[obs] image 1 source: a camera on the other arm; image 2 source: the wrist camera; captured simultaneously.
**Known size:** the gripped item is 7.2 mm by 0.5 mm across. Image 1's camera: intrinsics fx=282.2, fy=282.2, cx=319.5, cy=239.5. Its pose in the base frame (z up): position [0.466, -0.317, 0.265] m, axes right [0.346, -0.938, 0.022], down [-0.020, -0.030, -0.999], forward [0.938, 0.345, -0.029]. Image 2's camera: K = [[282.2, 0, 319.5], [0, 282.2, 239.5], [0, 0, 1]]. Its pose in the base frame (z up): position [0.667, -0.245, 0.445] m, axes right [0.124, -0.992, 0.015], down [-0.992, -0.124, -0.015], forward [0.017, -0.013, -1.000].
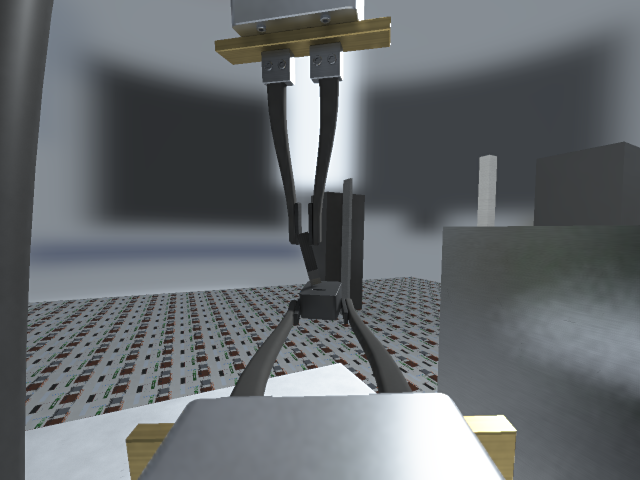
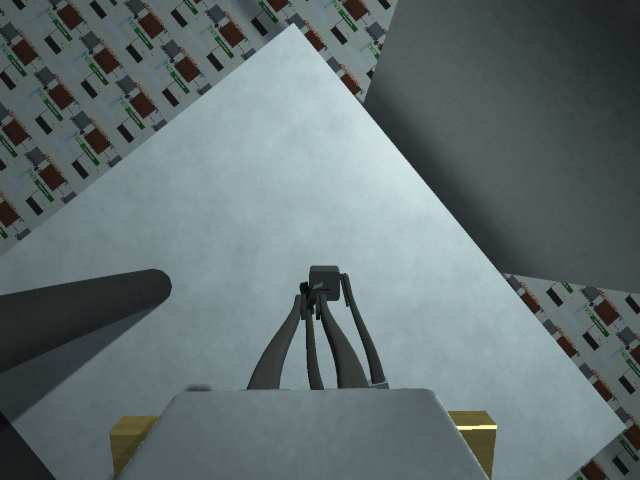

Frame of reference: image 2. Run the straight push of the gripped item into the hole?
No. Tilt the gripped item's tail end 10° right and 7° toward the camera, pivoting on its leading end. Twist it 22° clockwise, as seen from its tail end. Shift the gripped item 4 mm right and 7 mm away from the camera. Then guide it straight in.
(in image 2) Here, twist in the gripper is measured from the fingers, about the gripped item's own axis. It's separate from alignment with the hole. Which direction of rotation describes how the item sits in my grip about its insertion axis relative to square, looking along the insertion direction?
Counterclockwise
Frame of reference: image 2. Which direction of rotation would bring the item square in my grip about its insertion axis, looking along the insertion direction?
Clockwise
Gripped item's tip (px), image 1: (316, 284)
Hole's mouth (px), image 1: (319, 289)
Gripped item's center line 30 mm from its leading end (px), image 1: (304, 241)
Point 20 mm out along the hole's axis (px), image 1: (317, 259)
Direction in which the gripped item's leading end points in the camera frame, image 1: [0.24, 0.93, 0.29]
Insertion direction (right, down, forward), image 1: [0.05, 0.98, 0.21]
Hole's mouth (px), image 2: (323, 290)
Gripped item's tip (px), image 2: (319, 282)
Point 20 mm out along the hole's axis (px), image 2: (324, 300)
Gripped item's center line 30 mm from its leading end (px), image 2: (311, 302)
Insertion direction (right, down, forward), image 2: [0.01, -0.18, 0.98]
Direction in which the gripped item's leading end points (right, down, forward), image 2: [0.18, -0.29, 0.94]
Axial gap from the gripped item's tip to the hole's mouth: 1 mm
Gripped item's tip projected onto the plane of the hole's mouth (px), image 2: (319, 281)
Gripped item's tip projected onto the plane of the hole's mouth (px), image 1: (316, 285)
